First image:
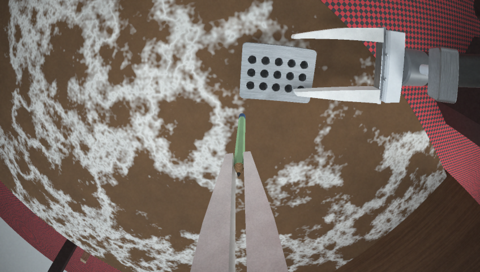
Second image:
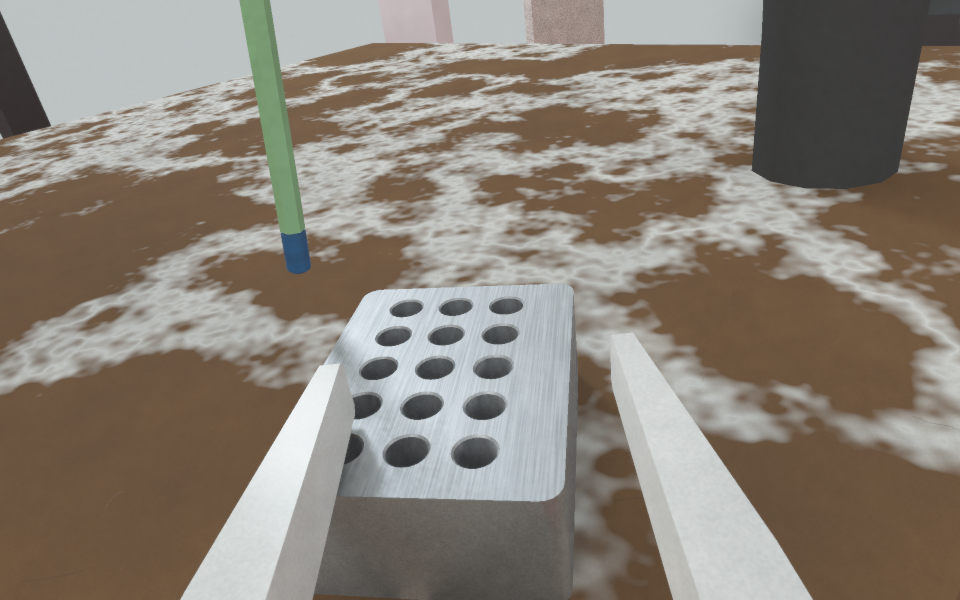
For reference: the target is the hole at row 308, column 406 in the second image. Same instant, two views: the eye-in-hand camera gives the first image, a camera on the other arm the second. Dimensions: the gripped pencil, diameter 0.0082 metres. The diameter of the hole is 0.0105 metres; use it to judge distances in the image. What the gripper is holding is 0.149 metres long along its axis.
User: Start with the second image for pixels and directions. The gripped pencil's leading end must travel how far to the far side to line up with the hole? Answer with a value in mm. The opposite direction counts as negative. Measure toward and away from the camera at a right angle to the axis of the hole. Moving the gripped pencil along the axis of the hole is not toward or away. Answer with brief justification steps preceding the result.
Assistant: The second image: leading end at (299, 270), hole at (406, 308)
The first image: leading end at (242, 116), hole at (250, 85)
Let g be the gap along the axis, d the offset away from the second image's camera, and s the offset to the right in the second image
s ≈ -31.5 mm
In the second image it looks 20.2 mm out along the axis: 0.87 g + 0.48 d + 0.04 s = 20.2
In the first image it looks -16.0 mm across the axis (right is positive): -0.98 d - 0.21 s = -16.0
Solving: g = 11.9 mm, d = 23.1 mm
So: -23.1

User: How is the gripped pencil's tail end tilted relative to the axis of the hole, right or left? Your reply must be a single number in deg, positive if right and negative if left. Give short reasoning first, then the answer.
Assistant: Leading end at (299, 270)
50 mm back along its center line: (275, 123)
If it were straight, that would be at (257, 125)
The difference has a component of 17.6 px right
At about 3.37 px/mm, that's 17.6 / 3.37 = 5.2 mm
Its tail end leans asin(5.2 / 50) = 6° that way, so its leading end points left
So: +6

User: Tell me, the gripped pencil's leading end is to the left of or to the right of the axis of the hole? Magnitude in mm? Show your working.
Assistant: Leading end at (299, 270), hole at (406, 308)
Gap along the axis ≈ 11.7 mm
Pushed straight in, it lands at (307, 299)
Its miss has a component of 93.7 px left
Scale that way ≈ 2.98 px/mm
Offset = 93.7 / 2.98 = 31.4 mm
So: left, 31.4 mm
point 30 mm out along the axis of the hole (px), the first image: (251, 91)
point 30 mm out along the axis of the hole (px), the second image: (389, 224)
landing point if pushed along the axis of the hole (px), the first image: (242, 112)
